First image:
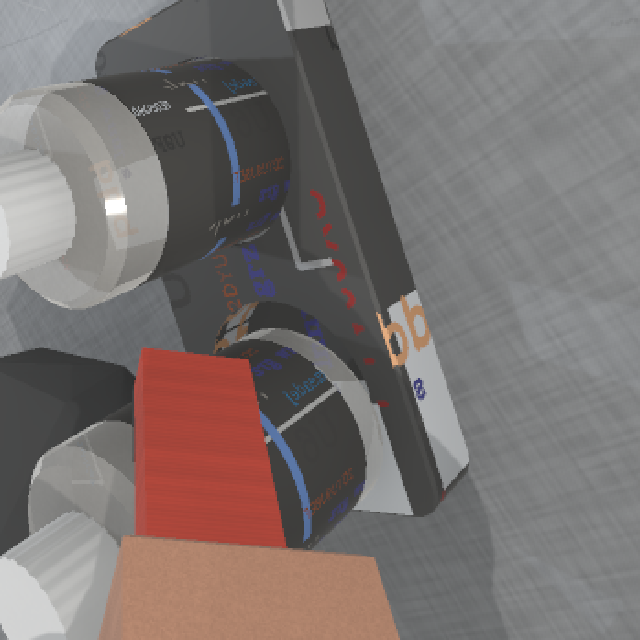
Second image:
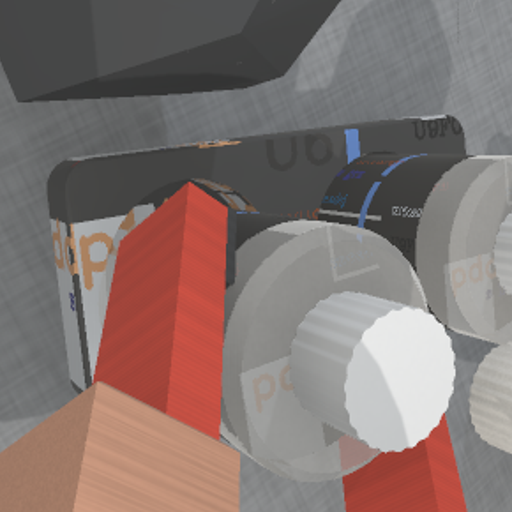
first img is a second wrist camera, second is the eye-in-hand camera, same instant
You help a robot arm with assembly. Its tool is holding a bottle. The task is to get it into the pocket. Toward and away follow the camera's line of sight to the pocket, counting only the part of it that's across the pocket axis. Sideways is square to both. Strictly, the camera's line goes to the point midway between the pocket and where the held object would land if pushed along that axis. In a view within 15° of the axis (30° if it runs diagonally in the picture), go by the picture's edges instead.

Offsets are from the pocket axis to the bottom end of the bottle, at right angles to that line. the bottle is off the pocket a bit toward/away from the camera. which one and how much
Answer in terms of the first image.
toward, 2 mm

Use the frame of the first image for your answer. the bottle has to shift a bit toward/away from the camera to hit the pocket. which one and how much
away, 2 mm

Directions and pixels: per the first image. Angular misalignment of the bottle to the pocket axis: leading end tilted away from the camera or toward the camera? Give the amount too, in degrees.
0 degrees

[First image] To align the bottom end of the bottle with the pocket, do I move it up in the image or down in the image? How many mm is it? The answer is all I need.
up, 5 mm
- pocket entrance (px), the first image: [286, 392]
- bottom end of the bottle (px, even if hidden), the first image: [302, 413]
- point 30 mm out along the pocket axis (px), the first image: [183, 465]
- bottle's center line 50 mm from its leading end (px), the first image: [109, 559]
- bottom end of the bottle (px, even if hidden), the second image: [182, 292]
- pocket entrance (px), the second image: [194, 271]
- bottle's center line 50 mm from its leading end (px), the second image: [331, 351]
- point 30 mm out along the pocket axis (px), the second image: [272, 296]
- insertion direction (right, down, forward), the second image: [-0.49, -0.03, 0.87]
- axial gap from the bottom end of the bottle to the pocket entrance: 1 mm
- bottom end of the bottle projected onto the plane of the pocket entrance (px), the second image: [179, 291]
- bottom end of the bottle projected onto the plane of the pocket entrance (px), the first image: [306, 410]
